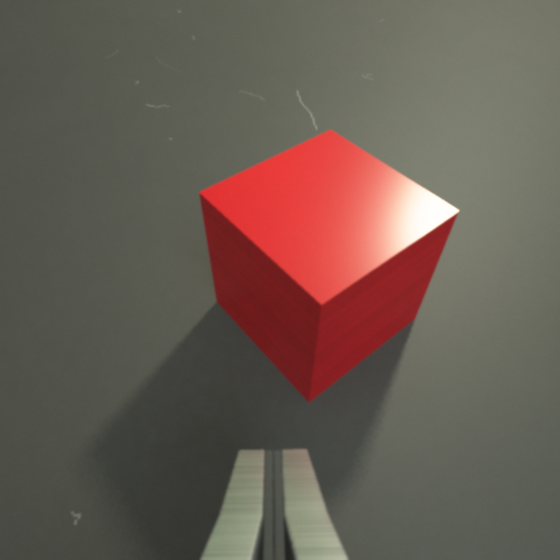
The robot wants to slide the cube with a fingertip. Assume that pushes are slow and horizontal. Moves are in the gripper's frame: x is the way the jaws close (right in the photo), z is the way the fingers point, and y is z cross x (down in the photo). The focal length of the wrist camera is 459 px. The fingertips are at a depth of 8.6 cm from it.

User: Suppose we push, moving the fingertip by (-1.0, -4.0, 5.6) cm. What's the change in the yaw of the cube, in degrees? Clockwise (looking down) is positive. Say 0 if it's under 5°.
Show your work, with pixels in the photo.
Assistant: The push goes from (273, 488) to (234, 232).
In the photo, it goes mostly up.
The center of mass is at (320, 262). Projected to the push's height, it's at (322, 245).
The push's line passes left of the center of mass.
Pushing up, left of the center of mass, turns it clockwise.
Answer: 23

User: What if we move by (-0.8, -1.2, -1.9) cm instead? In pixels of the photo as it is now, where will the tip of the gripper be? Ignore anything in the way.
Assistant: (216, 511)

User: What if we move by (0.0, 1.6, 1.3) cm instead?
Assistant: (273, 512)

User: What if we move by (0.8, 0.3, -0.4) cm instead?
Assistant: (317, 514)

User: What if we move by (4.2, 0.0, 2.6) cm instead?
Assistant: (446, 413)

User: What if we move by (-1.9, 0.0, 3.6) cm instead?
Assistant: (200, 395)
